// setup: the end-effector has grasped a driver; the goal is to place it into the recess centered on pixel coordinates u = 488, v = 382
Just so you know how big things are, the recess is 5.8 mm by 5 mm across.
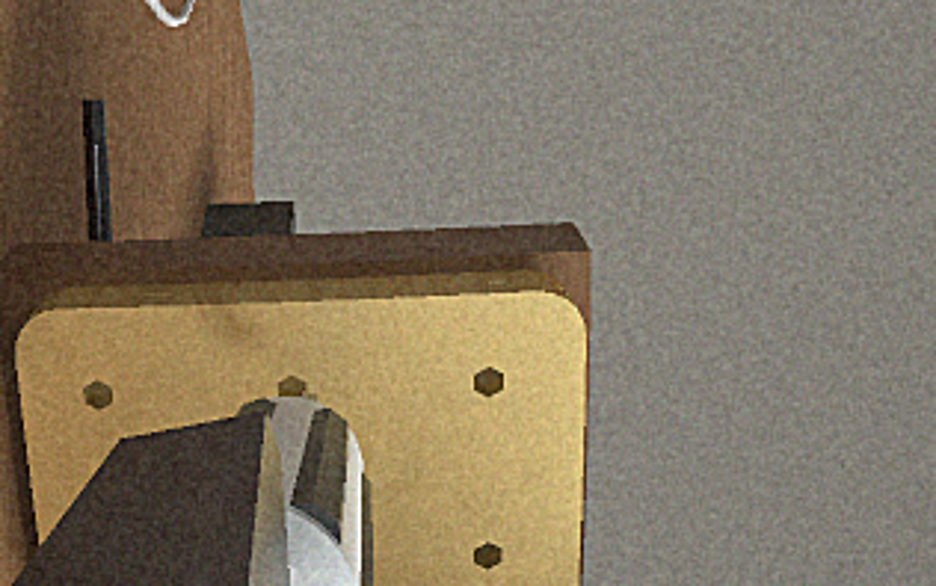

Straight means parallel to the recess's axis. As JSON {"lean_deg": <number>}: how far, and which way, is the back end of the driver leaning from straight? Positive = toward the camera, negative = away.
{"lean_deg": 15}
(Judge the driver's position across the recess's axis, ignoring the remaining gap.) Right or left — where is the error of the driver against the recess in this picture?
Left
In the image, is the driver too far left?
Yes
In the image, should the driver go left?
No
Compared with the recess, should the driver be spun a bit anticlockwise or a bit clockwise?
clockwise
